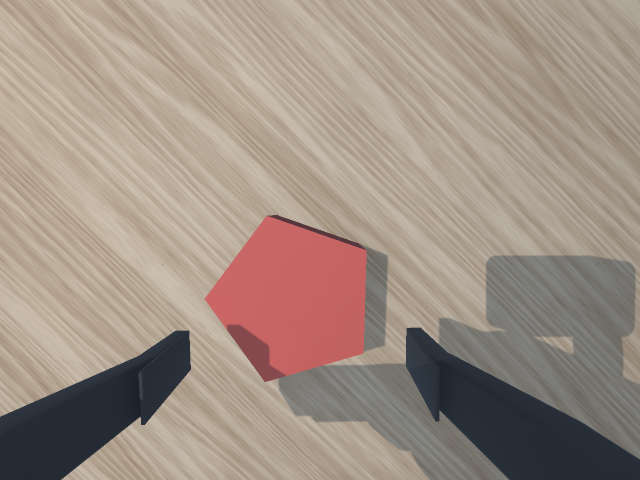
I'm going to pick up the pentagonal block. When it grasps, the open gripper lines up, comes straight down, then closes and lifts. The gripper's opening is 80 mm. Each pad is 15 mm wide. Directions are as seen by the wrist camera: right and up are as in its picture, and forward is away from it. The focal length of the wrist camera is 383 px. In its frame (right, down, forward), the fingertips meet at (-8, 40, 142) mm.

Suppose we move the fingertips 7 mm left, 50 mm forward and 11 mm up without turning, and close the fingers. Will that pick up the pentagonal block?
Yes.
